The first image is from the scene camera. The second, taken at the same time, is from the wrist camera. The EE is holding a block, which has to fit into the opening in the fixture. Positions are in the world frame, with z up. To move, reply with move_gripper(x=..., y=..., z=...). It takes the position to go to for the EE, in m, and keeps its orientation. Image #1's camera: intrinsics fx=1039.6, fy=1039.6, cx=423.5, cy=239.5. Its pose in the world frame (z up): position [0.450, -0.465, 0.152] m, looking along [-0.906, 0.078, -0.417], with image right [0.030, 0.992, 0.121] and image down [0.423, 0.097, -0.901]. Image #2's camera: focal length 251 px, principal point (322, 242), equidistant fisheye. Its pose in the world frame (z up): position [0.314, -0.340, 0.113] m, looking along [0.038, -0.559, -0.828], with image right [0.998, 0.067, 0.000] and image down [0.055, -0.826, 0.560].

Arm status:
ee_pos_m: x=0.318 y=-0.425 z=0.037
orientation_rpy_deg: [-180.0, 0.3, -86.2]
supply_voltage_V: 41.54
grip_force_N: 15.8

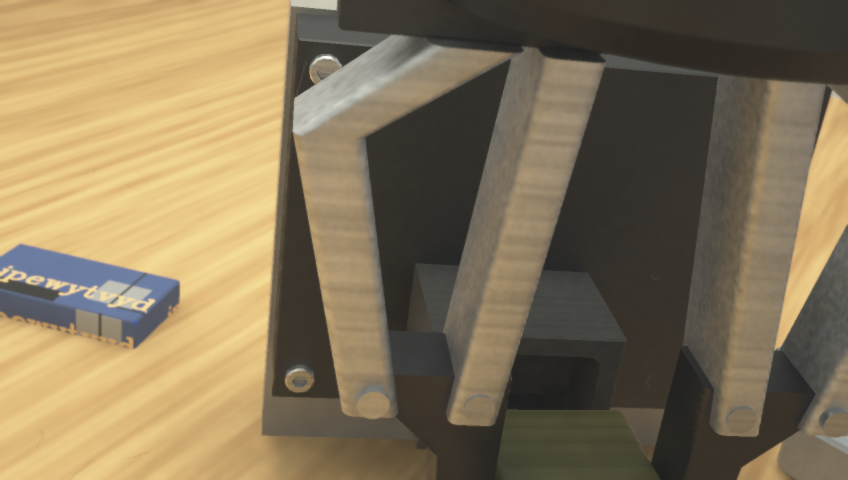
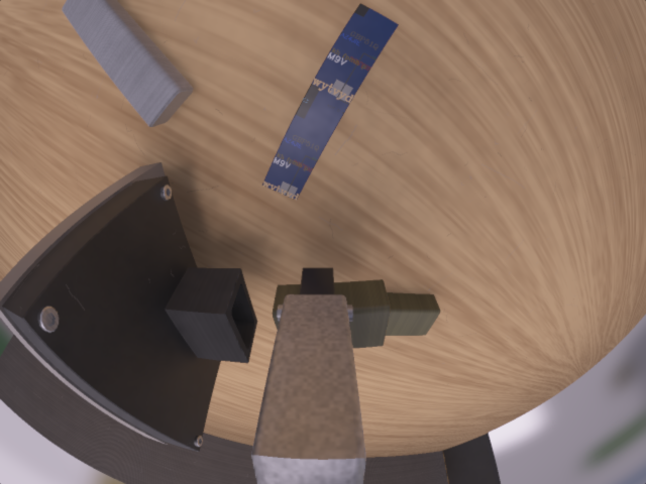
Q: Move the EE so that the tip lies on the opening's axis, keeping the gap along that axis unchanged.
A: move_gripper(x=0.318, y=-0.425, z=0.037)

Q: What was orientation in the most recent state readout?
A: [-180.0, 0.3, -86.2]
